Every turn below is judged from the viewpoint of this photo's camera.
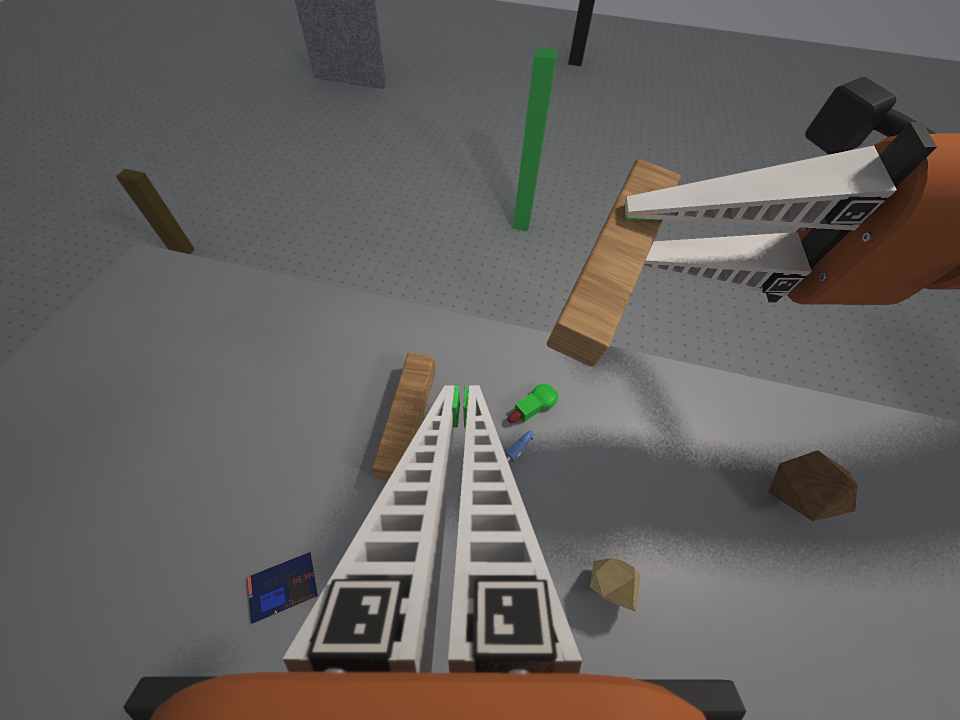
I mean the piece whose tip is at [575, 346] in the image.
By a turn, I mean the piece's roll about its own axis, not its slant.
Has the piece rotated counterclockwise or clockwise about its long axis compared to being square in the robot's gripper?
Clockwise
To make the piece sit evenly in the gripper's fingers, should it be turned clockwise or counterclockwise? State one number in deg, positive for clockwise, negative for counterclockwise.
-7.1
